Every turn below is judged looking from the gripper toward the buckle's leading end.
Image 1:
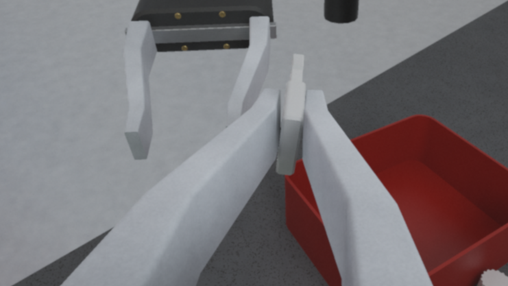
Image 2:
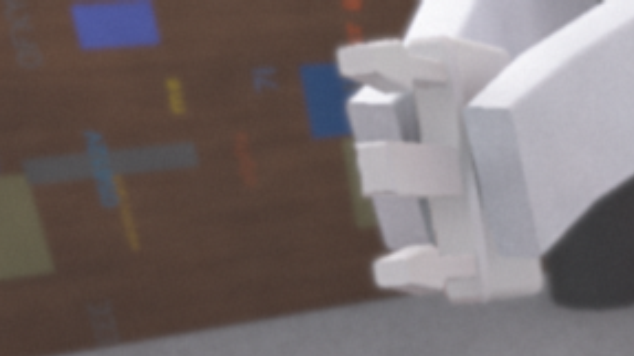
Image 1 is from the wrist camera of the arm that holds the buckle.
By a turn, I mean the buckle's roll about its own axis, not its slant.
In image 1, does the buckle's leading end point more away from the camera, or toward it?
away
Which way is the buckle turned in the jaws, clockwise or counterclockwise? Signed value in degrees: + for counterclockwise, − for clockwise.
-7
